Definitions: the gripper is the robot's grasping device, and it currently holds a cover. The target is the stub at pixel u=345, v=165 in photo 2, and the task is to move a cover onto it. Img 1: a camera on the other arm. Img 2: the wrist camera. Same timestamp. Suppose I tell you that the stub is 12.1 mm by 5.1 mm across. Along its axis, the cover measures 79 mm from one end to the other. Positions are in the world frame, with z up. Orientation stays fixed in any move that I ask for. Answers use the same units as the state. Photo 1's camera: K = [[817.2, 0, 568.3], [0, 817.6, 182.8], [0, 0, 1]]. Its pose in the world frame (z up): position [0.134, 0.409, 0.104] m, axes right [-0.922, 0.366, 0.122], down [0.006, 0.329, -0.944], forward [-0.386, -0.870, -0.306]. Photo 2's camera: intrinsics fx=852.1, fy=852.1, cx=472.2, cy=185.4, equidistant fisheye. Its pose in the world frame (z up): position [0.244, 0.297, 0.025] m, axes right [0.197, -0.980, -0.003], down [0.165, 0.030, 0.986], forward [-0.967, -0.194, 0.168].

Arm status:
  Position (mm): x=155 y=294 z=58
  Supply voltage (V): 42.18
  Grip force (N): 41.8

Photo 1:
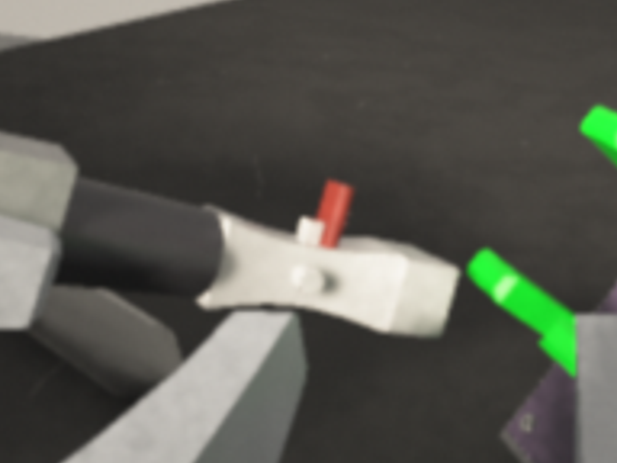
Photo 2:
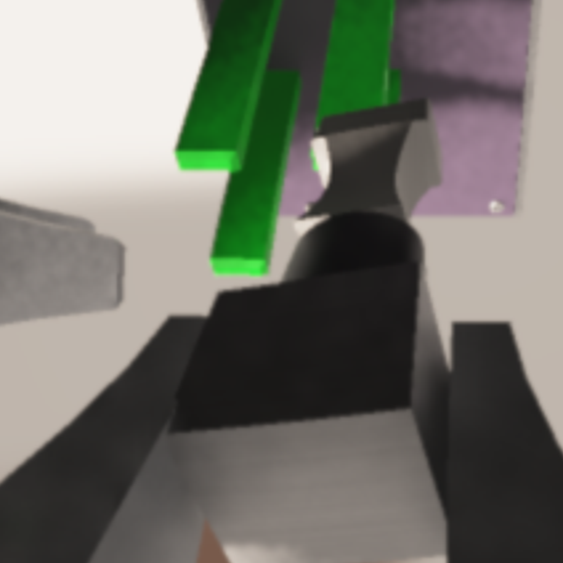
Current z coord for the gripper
58 mm
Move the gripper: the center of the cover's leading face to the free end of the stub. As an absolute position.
x=146 y=300 z=64
